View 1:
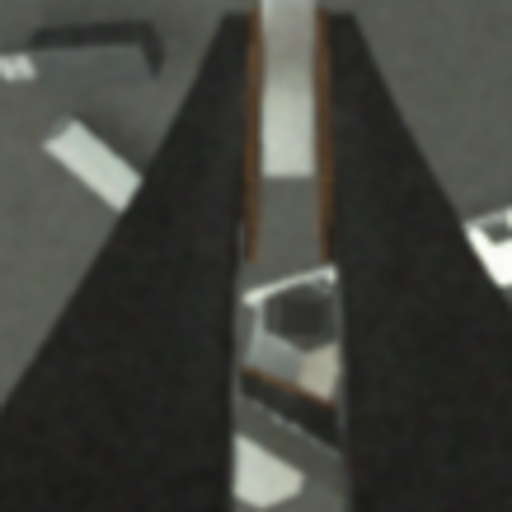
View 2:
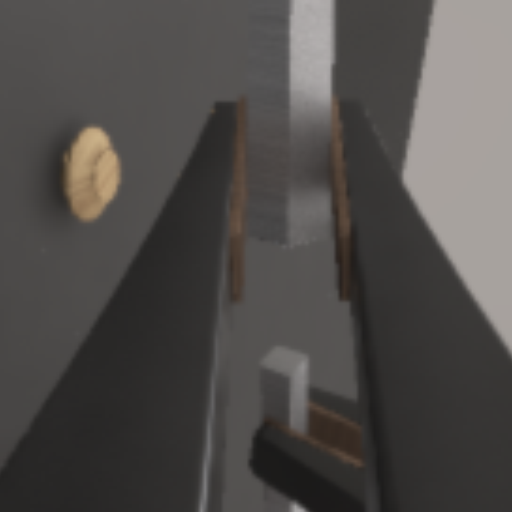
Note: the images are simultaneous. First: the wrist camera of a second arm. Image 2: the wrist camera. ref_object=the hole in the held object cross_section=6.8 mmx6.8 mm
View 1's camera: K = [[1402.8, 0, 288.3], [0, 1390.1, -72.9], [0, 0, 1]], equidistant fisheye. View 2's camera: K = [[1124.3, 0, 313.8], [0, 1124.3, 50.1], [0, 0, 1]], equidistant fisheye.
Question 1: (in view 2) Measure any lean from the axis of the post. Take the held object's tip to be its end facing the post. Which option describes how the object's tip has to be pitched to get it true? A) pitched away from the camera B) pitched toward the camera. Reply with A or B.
A

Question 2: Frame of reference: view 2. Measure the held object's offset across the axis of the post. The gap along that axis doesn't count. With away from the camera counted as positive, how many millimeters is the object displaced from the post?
-3 mm

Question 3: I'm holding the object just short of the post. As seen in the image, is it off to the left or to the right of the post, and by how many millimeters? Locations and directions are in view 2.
To the right, 1 mm
